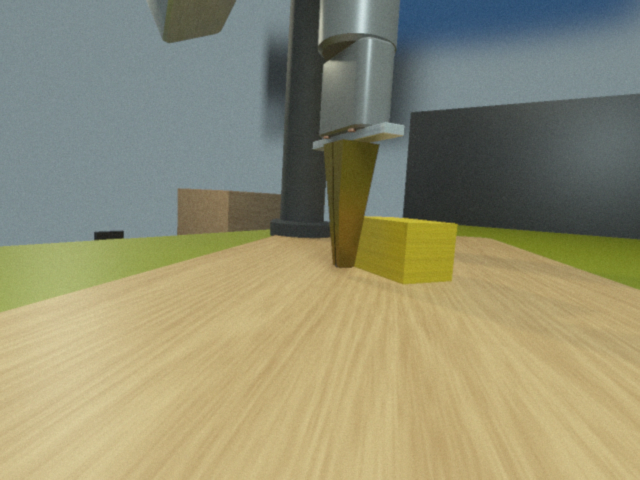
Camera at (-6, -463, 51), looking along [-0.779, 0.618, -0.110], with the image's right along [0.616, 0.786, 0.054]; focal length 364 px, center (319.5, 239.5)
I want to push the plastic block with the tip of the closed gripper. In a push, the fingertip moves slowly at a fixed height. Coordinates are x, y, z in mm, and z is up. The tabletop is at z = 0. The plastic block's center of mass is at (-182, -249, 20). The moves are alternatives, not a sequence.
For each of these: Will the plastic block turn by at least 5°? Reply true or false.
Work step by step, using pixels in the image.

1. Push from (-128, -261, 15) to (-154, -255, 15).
Center of mass: (397, 246)
Path: (452, 266) to (423, 259)
The line of the push goes through the center of mass.
That leaves almost no lever to turn it.
Answer: false

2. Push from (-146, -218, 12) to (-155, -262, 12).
Center of mass: (397, 246)
Path: (463, 262) to (414, 264)
Looking along the push, its line passes 29 mm left of the center of mass.
Pushing on the left turns it clockwise.
Answer: true

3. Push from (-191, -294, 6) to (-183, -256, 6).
Center of mass: (397, 246)
Path: (343, 267) to (388, 265)
The line of the push goes through the center of mass.
That leaves almost no lever to turn it.
Answer: false

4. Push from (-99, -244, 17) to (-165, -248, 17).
Center of mass: (397, 246)
Path: (514, 270) to (416, 253)
Looking along the push, its line passes 1 mm right of the center of mass.
That leaves almost no lever to turn it.
Answer: false

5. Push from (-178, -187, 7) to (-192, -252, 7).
Center of mass: (397, 246)
Path: (447, 258) to (383, 260)
Looking along the push, its line passes 10 mm right of the center of mass.
Pushing on the right turns it counterclockwise.
Answer: true

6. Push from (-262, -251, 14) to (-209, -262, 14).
Center of mass: (397, 246)
Path: (327, 240) to (358, 249)
Looking along the push, its line passes 19 mm right of the center of mass.
Pushing on the right turns it counterclockwise.
Answer: true

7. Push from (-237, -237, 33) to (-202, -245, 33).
Center of mass: (397, 246)
Path: (358, 222) to (382, 225)
The line of the push goes through the center of mass.
That leaves almost no lever to turn it.
Answer: false

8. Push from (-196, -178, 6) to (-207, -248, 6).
Center of mass: (397, 246)
Path: (436, 256) to (373, 259)
Looking along the push, its line passes 25 mm right of the center of mass.
Pushing on the right turns it counterclockwise.
Answer: true
